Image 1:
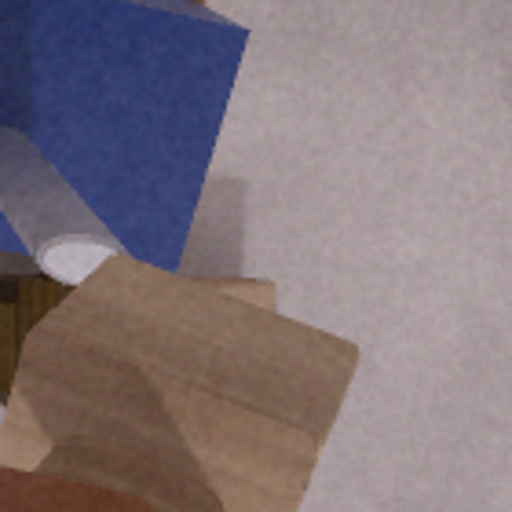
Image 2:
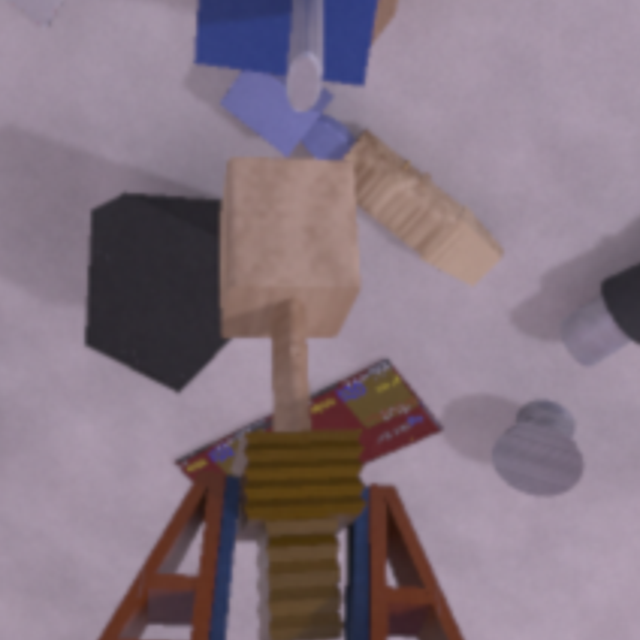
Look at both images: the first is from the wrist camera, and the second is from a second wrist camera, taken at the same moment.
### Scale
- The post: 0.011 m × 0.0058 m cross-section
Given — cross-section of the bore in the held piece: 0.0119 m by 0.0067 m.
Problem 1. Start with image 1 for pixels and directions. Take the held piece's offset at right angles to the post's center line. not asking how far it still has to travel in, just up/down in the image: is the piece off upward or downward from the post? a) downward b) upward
b
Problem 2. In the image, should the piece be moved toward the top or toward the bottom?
Bottom
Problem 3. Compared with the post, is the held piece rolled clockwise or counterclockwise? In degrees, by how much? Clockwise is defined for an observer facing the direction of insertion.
0 degrees
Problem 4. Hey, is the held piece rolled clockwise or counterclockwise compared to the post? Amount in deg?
0 degrees
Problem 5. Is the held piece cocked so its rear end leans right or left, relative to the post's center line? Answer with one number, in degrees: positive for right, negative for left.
-35
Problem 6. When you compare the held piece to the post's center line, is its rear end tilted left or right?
Left
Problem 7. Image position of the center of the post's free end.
(87, 263)
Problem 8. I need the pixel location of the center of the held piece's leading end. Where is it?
(204, 384)
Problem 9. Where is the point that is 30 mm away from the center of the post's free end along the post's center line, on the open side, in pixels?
(180, 382)
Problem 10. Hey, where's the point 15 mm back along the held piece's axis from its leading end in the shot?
(150, 461)
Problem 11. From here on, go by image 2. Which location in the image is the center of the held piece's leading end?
(283, 192)
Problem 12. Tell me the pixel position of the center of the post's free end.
(304, 84)
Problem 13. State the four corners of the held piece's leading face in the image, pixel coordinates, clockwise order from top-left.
(227, 155), (354, 159), (331, 224), (219, 222)
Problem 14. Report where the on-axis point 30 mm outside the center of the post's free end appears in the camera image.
(300, 173)
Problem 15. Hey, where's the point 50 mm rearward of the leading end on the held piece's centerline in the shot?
(296, 559)
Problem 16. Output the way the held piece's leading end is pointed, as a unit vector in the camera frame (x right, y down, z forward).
[-0.08, -0.94, 0.33]
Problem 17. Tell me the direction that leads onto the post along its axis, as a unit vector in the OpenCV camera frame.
[-0.07, -0.58, 0.81]
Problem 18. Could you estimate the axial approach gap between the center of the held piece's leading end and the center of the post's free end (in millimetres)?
35 mm
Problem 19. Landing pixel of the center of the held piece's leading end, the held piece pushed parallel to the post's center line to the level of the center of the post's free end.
(290, 84)
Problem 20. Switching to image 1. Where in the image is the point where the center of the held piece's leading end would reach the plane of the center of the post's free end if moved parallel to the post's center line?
(89, 243)
